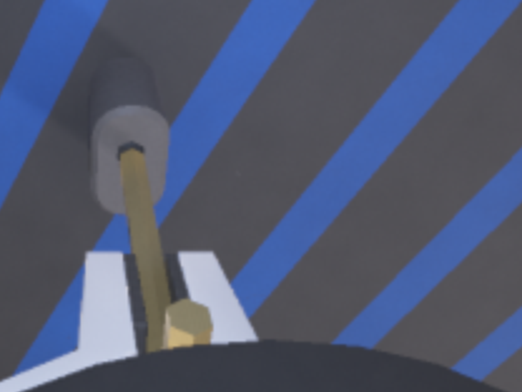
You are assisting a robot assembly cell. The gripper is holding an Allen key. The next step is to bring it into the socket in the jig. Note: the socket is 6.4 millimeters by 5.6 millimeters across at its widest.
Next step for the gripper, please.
It's lined up and straight, so guide it straight in.
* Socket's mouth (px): (130, 153)
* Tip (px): (131, 159)
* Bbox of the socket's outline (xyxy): [117, 141, 144, 165]
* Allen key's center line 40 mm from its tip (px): (154, 307)
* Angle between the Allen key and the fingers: 10°
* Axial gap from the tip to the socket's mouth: 2.0 mm
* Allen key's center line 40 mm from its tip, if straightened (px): (153, 307)
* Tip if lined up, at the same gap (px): (131, 159)
